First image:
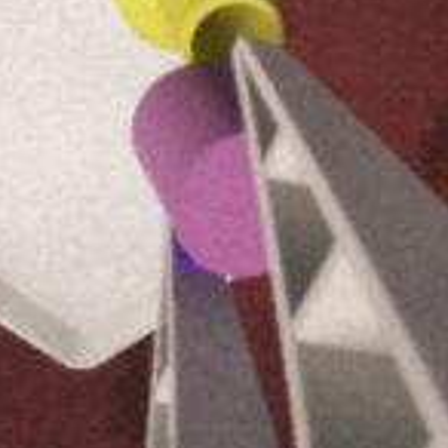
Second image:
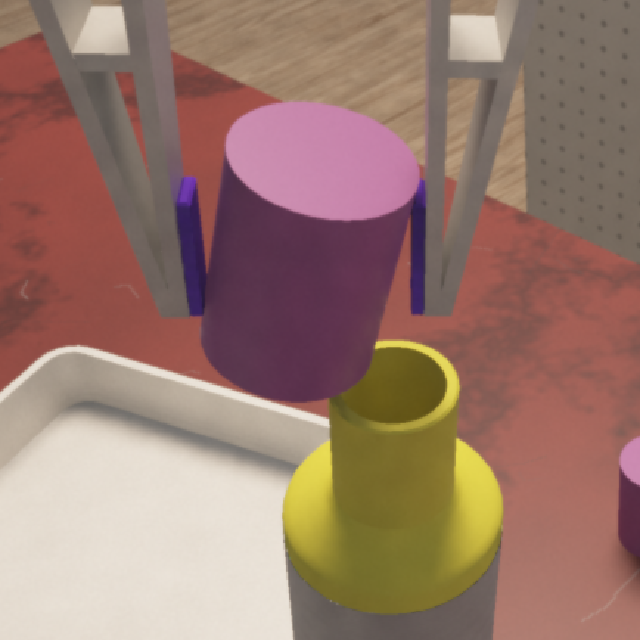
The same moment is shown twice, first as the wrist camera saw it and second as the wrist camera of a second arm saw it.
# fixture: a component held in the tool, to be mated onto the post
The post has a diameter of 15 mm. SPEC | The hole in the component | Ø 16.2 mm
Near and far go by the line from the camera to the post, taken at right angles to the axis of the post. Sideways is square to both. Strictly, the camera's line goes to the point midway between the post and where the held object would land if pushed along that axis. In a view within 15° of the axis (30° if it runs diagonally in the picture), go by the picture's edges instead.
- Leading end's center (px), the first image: (196, 126)
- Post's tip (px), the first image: (233, 41)
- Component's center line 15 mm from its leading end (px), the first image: (228, 169)
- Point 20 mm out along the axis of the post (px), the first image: (272, 117)
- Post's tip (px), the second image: (393, 384)
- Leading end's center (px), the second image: (287, 341)
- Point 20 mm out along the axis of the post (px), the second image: (393, 249)
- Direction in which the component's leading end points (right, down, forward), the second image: [-0.28, 0.72, 0.64]
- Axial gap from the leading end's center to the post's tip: 4.7 mm
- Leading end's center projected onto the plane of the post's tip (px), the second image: (290, 370)
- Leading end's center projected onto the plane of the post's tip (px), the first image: (190, 109)

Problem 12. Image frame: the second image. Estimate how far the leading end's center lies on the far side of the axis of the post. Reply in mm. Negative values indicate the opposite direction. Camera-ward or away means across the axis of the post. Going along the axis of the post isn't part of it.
2.9

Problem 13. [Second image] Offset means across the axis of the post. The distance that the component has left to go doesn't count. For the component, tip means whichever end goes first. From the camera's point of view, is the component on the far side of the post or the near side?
The far side

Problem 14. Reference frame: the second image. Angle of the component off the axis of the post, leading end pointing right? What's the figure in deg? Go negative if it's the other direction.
-11.4

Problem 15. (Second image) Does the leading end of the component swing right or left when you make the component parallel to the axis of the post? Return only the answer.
Right

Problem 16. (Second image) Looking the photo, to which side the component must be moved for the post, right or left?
Right

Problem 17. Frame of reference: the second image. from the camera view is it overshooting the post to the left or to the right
to the left

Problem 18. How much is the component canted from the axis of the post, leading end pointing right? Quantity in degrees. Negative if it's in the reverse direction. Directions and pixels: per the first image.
-7.2

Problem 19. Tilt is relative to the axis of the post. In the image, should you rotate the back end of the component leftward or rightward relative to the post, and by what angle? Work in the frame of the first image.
Leftward, 7.2°
